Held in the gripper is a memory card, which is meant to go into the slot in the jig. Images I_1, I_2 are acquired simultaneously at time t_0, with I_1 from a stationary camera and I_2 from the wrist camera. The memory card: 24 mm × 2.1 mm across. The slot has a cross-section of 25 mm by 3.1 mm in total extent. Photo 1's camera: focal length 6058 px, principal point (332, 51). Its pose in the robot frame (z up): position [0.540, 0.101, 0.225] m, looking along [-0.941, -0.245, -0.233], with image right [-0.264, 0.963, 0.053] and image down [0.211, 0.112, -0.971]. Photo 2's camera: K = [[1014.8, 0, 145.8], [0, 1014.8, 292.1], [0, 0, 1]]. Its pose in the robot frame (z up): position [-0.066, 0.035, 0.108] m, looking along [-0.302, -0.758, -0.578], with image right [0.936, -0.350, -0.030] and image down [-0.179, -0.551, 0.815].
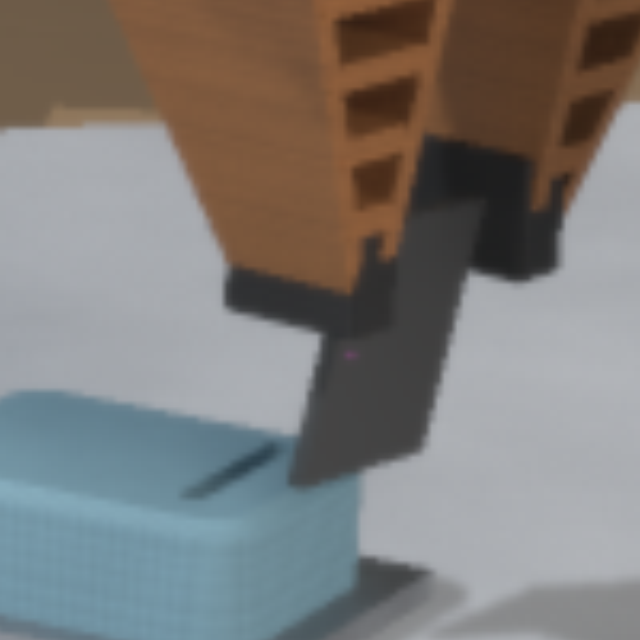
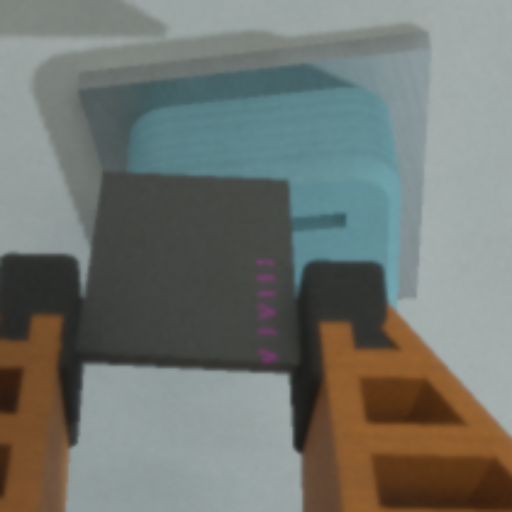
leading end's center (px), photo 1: (355, 468)
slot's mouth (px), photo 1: (237, 470)
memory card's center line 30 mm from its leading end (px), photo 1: (415, 225)
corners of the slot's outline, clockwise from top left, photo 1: (174, 496), (273, 441), (297, 445), (199, 500)
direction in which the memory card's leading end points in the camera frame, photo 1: [-0.22, 0.93, 0.31]
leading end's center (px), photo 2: (195, 180)
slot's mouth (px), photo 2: (254, 228)
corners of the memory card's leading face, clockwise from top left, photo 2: (103, 170), (288, 178), (287, 191), (103, 183)
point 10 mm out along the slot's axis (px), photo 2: (256, 287)
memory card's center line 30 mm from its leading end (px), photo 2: (187, 350)
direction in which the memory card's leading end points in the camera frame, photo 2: [0.06, -0.69, 0.72]
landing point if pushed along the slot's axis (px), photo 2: (195, 176)
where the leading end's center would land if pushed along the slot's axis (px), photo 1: (355, 474)

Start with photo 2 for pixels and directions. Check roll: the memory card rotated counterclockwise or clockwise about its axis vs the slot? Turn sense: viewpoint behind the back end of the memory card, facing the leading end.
clockwise

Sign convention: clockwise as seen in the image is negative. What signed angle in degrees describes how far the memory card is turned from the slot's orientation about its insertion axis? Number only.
-10

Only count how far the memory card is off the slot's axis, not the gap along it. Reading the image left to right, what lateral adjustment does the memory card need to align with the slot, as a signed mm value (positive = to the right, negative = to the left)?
+7.7 mm

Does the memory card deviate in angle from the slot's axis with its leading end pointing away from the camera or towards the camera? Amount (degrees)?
away, 11 degrees

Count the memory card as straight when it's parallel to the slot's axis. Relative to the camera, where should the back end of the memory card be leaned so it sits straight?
Away from the camera

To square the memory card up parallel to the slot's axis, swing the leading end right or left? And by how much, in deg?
left, 1 degree

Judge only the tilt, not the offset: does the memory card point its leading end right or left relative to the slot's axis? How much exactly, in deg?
right, 1 degree

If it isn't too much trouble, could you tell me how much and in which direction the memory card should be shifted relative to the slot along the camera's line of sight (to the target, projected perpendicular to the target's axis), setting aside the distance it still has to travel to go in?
11.0 mm away from the camera

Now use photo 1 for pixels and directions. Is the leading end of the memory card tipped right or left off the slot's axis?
left
